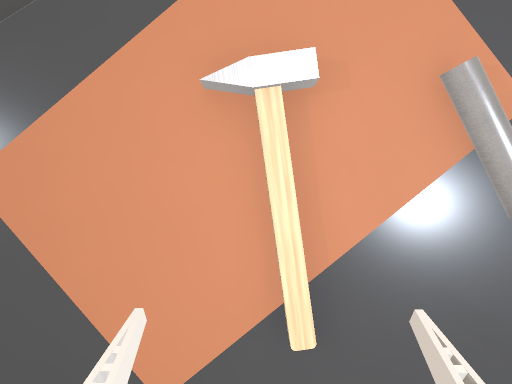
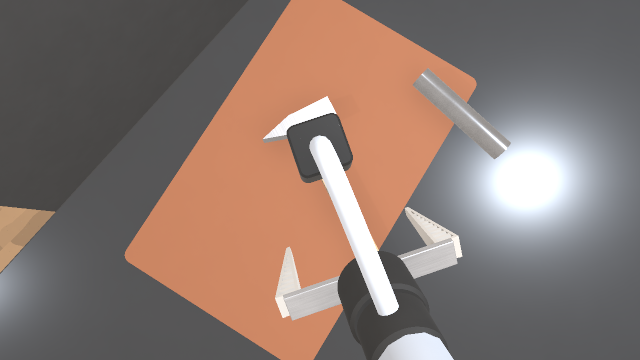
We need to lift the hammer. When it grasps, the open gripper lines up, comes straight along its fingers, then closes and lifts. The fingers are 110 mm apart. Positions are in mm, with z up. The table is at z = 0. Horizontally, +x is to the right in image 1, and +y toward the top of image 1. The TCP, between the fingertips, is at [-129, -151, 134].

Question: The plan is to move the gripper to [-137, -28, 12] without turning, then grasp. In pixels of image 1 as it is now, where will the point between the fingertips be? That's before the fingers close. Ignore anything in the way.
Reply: [257, 94]

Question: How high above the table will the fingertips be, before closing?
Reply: 12 mm

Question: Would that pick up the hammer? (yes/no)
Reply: yes
